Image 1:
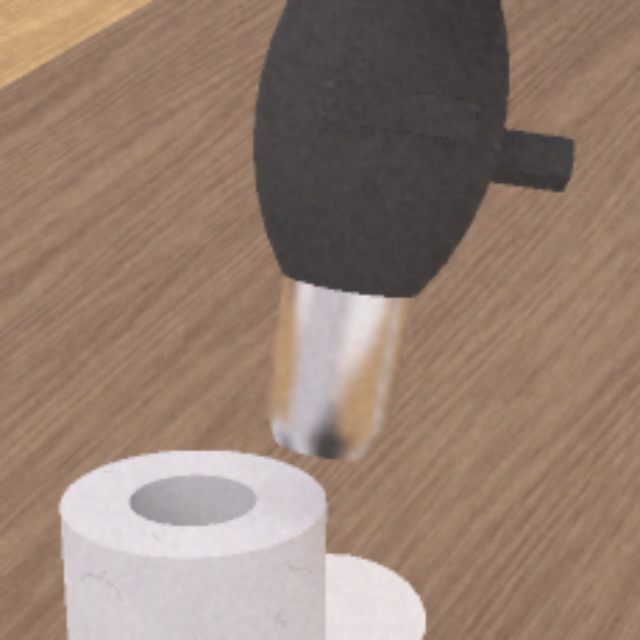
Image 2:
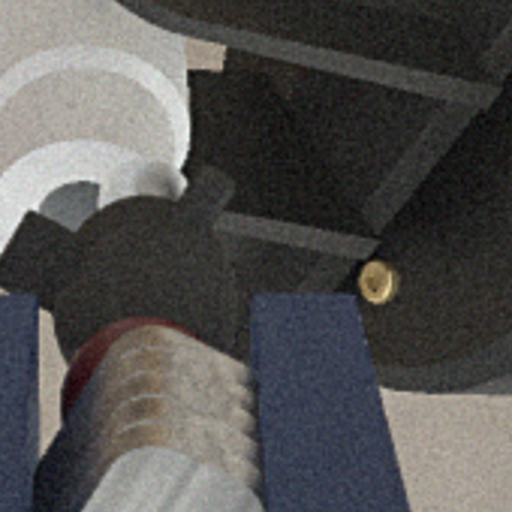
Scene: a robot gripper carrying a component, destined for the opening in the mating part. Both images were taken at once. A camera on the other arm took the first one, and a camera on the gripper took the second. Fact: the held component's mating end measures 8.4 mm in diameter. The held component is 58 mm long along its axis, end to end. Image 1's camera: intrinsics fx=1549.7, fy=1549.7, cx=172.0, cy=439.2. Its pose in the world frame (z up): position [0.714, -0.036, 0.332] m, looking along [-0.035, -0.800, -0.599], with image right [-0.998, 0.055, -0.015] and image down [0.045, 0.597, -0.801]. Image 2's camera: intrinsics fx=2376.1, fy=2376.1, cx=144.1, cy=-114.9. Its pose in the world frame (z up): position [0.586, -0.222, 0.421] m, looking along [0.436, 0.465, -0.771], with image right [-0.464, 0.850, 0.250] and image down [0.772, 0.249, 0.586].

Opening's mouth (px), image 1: [192, 499]
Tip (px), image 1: [321, 446]
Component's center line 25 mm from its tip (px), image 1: [389, 54]
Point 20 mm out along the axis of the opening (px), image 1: [185, 206]
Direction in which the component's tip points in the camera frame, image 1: [-0.14, 0.96, 0.25]
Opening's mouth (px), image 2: [82, 217]
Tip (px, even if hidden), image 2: [144, 189]
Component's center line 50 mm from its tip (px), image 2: [144, 494]
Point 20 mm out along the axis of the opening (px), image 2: [81, 362]
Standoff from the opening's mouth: 4.3 mm
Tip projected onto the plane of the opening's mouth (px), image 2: [144, 161]
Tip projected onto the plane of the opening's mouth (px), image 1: [321, 506]

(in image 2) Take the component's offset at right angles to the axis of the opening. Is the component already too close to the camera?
Yes

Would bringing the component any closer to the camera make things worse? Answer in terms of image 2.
Yes

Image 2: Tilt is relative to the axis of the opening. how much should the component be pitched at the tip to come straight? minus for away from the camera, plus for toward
+12°

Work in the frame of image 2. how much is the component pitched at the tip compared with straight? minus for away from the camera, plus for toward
-12°

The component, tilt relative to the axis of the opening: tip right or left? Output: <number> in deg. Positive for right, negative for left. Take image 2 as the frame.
1

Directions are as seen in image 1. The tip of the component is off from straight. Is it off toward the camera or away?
toward
